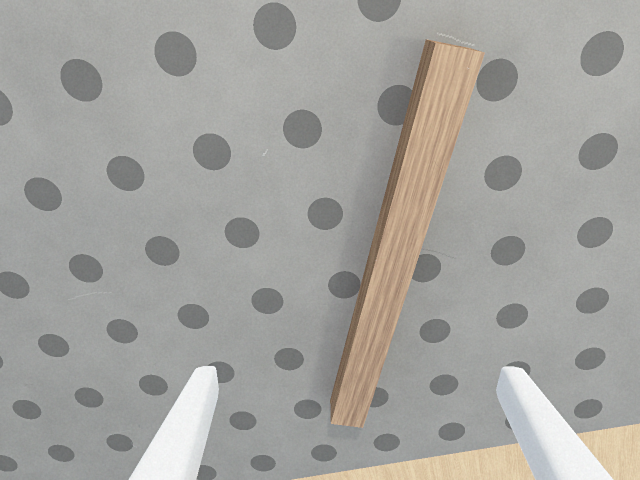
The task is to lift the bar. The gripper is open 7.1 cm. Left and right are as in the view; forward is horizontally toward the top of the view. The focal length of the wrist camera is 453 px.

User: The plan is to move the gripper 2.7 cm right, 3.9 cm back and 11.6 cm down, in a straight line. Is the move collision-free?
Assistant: Yes
